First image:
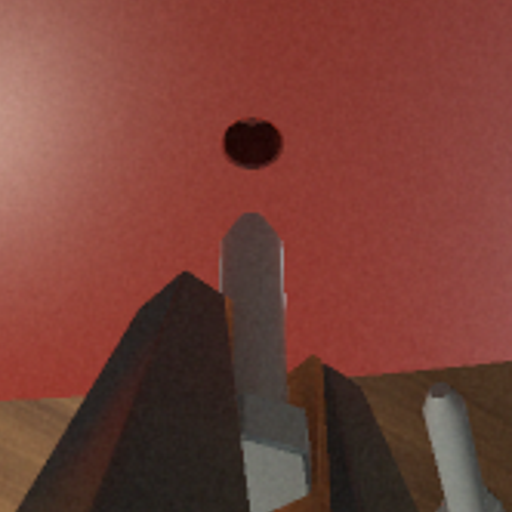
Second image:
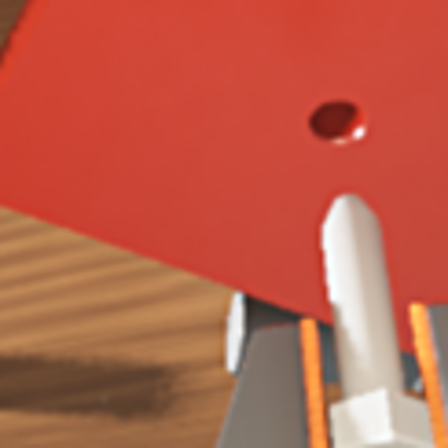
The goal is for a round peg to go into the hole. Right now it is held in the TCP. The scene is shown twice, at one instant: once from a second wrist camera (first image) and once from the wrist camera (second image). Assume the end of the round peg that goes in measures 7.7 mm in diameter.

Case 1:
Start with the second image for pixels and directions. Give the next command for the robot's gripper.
It's lined up and straight, so guide it straight in.
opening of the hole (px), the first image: (251, 143)
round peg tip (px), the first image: (251, 224)
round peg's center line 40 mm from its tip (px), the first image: (252, 469)
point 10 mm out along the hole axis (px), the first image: (251, 188)
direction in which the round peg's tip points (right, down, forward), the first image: [0.00, -0.53, 0.85]
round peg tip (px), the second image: (349, 204)
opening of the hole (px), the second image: (337, 122)
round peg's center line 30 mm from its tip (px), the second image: (372, 384)
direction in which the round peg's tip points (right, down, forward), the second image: [-0.10, -0.83, 0.55]
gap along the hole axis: 18 mm
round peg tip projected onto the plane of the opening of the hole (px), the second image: (338, 122)
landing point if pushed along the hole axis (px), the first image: (251, 143)
